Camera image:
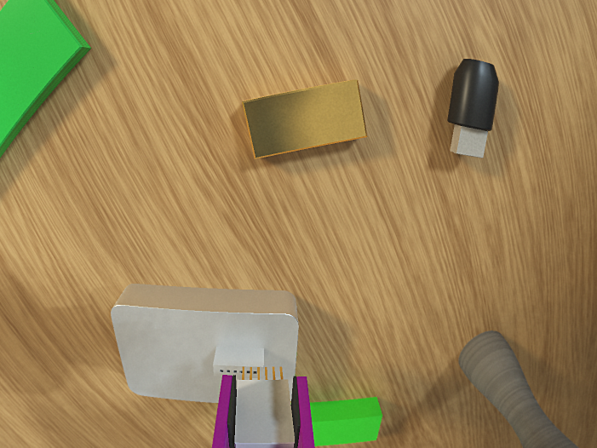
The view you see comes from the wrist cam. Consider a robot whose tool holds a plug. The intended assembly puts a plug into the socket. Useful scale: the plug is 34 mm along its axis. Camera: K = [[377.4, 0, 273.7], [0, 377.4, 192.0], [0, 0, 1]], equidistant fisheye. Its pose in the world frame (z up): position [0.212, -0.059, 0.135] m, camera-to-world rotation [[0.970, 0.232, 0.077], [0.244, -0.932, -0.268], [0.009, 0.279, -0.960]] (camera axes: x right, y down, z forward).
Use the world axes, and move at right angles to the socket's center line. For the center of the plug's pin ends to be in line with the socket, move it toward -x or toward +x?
-x

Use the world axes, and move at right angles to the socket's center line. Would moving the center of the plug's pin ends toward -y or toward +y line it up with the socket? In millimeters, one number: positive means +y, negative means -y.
-12.4

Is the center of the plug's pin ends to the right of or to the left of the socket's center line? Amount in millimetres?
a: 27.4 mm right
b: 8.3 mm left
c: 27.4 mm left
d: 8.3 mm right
d

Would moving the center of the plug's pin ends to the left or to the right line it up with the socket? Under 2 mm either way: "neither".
left

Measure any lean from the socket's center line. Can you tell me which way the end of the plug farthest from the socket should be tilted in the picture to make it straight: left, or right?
Left

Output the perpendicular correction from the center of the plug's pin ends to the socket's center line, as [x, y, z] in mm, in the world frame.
[-6.4, -12.4, 0.0]

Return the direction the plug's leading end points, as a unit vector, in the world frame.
[-0.03, -0.02, -1.00]

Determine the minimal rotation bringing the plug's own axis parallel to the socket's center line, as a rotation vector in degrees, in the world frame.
[1, -2, 0]

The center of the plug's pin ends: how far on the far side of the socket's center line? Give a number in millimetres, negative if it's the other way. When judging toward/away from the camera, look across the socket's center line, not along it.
-11.2

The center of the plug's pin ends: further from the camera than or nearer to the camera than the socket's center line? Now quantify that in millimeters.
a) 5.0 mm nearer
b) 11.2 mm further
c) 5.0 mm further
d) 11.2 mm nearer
d
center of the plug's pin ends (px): [262, 367]
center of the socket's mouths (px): [238, 372]
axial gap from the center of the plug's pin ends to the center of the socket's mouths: 8.7 mm
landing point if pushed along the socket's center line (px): [262, 351]
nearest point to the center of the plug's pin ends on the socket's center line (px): [236, 388]
